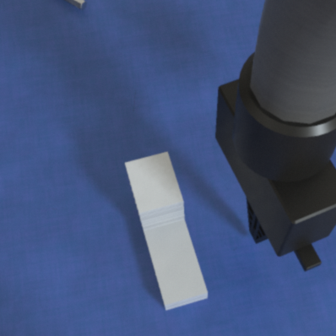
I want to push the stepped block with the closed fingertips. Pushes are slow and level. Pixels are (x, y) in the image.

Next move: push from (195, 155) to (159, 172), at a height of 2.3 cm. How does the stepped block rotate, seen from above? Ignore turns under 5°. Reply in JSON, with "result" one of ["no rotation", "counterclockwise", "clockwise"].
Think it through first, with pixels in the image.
In the image, it goes mostly left.
The center of mass is at (162, 218).
The push's line passes above the center of mass.
Pushing left, above the center of mass, turns it counterclockwise.
Answer: {"result": "counterclockwise"}
